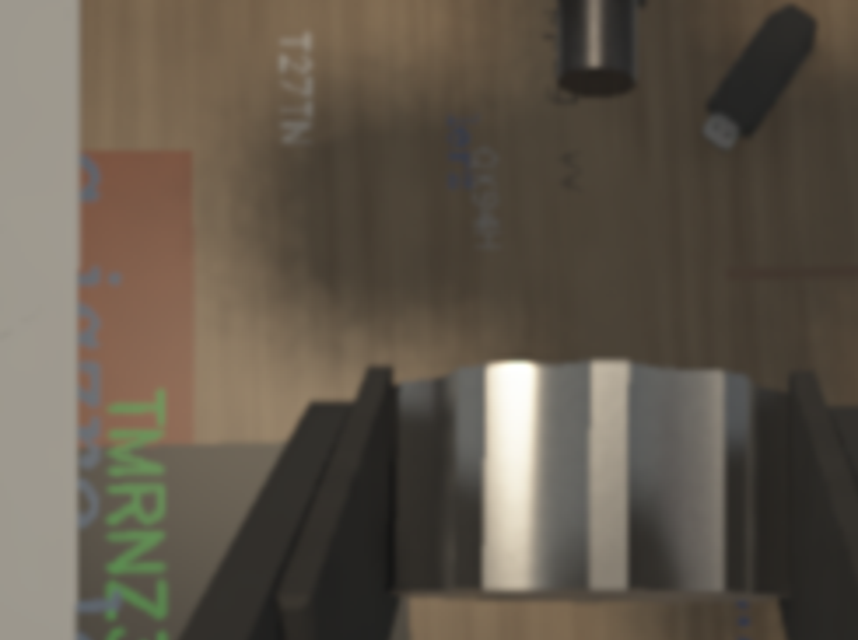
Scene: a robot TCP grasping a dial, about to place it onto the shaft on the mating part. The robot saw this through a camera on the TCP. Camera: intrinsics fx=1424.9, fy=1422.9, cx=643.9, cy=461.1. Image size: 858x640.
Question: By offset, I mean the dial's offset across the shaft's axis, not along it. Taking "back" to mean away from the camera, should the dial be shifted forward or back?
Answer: back

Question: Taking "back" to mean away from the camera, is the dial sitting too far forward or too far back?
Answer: too far forward

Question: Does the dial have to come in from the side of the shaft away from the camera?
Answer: No
